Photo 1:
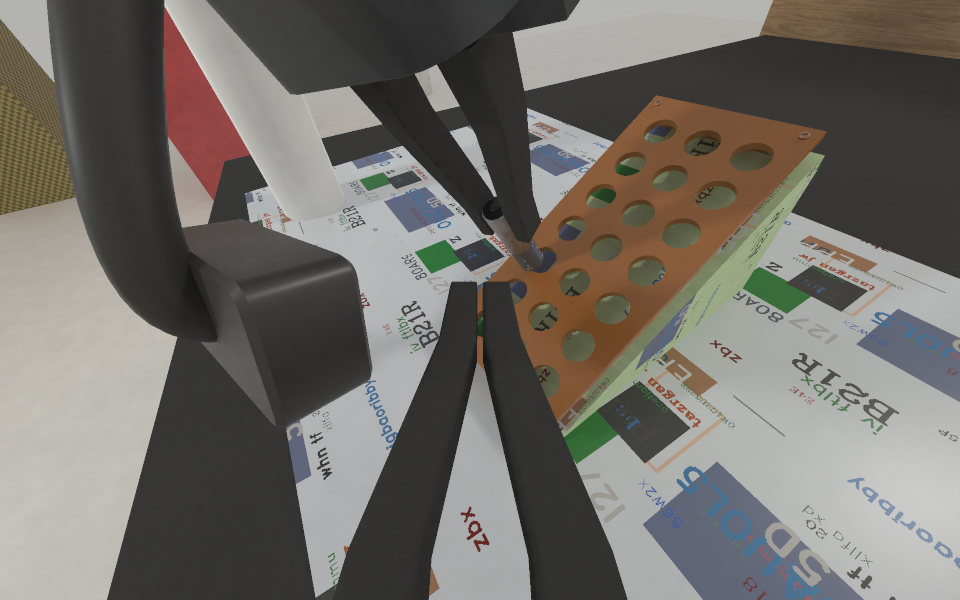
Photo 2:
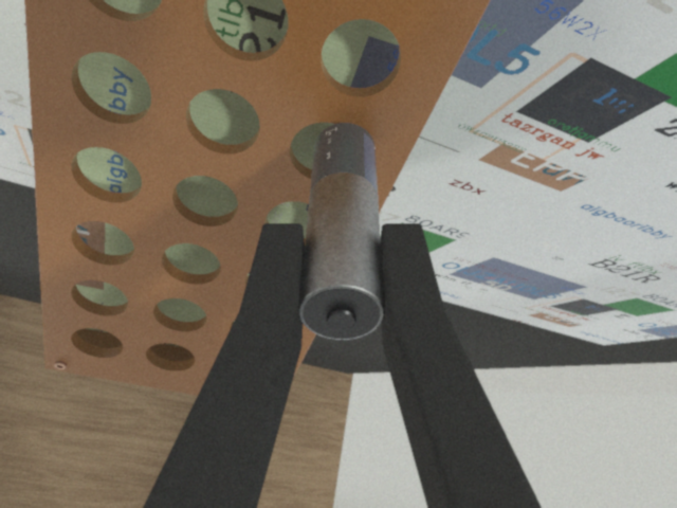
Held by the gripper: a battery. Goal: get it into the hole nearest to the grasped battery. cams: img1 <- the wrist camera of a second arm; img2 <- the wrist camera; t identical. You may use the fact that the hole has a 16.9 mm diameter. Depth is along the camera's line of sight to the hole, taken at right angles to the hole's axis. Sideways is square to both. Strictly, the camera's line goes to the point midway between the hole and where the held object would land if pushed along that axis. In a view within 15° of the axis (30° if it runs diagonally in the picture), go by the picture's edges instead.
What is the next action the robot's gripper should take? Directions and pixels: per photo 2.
Move the battery 4.8 mm to the left and 2.8 mm away from the viewer. Then slide it straight in.
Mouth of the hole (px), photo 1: [542, 259]
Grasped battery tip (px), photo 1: [531, 260]
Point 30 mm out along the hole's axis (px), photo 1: [523, 231]
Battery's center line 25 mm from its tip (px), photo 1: [515, 237]
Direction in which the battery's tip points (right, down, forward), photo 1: [0.45, 0.39, 0.80]
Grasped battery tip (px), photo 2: [344, 148]
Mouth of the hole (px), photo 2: [324, 153]
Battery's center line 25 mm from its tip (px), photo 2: [343, 218]
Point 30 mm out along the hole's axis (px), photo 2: [320, 237]
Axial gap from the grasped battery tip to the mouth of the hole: 2.3 mm
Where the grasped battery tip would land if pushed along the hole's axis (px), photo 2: [344, 143]
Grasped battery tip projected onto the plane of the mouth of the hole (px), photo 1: [533, 262]
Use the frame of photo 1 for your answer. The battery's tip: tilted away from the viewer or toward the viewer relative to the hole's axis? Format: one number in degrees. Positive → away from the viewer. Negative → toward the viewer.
1
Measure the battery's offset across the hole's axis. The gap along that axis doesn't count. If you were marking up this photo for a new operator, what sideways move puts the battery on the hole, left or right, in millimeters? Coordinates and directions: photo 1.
Right, 5.1 mm
